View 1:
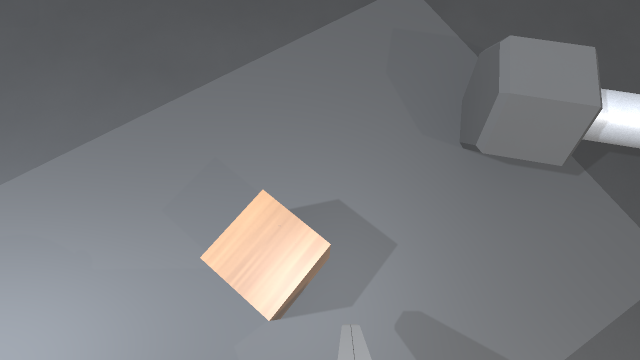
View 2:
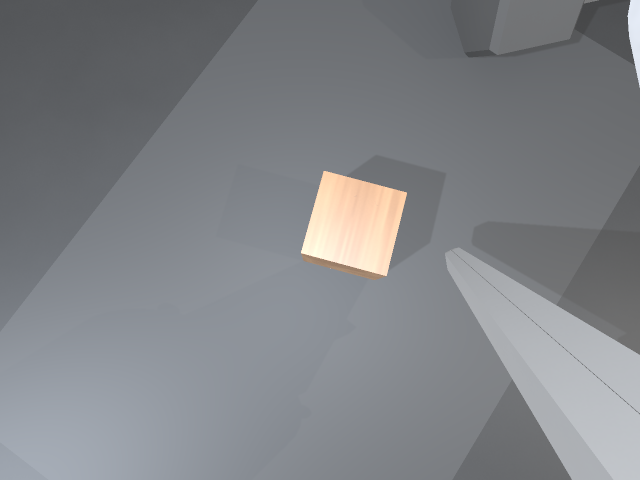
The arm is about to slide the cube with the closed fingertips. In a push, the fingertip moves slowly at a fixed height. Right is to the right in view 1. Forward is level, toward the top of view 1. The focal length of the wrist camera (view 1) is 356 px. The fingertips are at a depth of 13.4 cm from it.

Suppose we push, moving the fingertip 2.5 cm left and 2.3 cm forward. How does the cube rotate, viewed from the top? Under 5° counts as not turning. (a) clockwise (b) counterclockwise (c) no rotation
c
